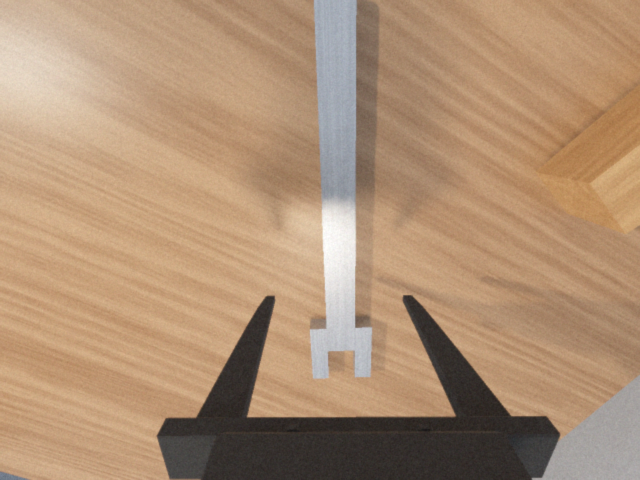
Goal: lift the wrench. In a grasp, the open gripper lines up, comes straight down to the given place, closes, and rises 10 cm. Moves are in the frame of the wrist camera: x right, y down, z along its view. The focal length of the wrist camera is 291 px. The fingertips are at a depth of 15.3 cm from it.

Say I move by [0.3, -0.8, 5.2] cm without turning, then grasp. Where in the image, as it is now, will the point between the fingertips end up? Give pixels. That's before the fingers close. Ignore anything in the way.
[338, 271]

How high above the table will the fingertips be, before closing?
0.8 cm

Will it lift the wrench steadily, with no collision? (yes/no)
yes

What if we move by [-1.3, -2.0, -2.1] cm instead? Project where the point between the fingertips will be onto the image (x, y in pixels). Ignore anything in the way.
[313, 263]

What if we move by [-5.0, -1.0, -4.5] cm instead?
[212, 294]

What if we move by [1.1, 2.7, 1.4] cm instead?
[355, 340]

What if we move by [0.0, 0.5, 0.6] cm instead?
[338, 303]

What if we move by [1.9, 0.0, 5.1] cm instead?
[361, 283]
